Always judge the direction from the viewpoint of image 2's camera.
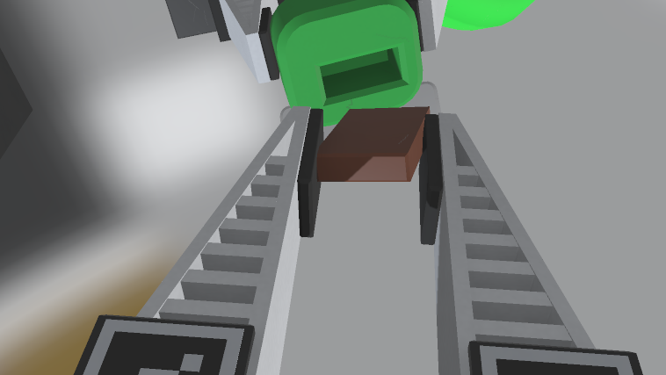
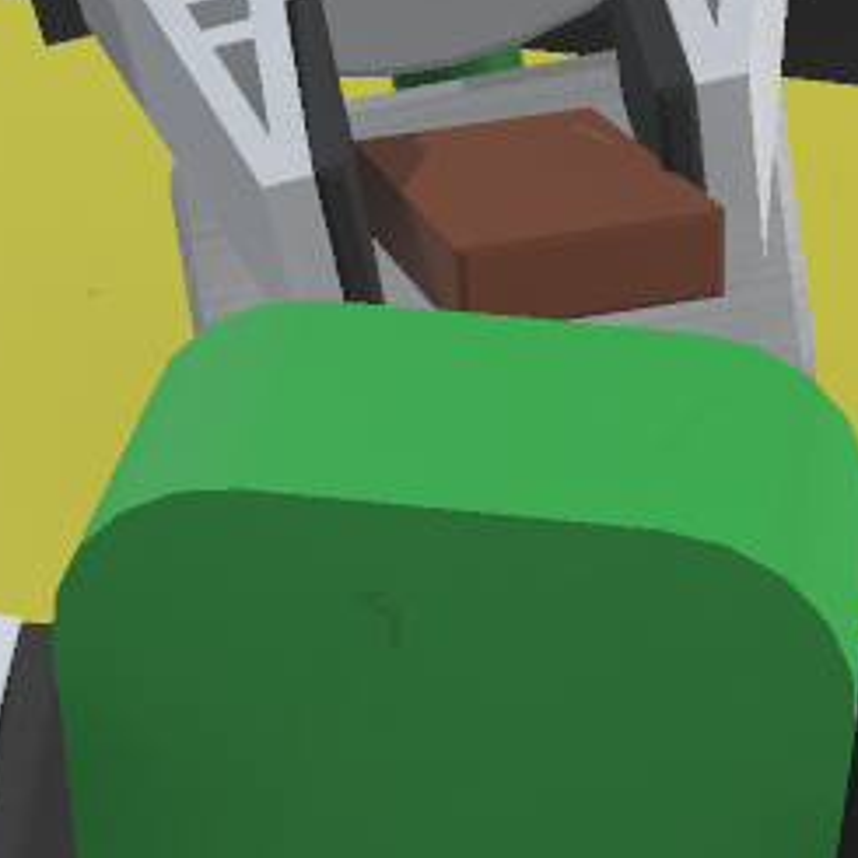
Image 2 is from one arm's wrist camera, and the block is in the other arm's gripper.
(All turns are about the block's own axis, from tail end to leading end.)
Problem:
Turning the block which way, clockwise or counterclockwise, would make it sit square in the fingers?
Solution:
counterclockwise
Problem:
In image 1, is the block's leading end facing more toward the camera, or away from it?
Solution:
away
